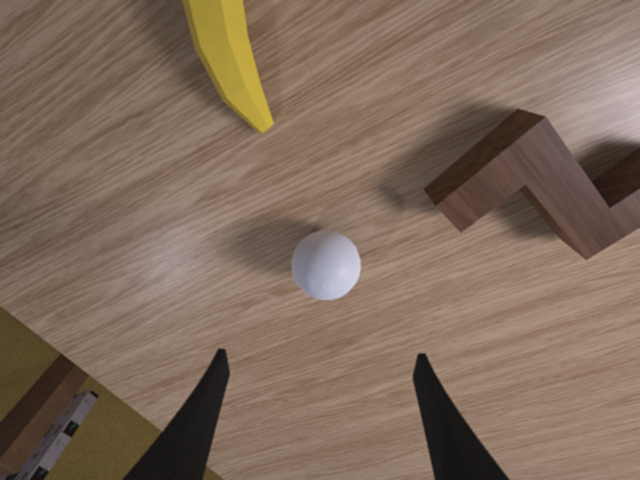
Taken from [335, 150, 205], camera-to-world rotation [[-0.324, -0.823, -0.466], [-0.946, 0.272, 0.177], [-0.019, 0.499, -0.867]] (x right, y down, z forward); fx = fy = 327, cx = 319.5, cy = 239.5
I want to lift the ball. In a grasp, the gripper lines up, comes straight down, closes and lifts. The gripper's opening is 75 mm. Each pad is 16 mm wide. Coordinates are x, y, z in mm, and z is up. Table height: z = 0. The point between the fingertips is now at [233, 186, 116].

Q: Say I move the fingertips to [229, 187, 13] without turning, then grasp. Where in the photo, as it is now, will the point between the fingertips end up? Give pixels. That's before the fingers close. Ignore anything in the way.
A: [323, 243]

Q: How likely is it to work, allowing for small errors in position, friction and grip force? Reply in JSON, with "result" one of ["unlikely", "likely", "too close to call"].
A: {"result": "likely"}
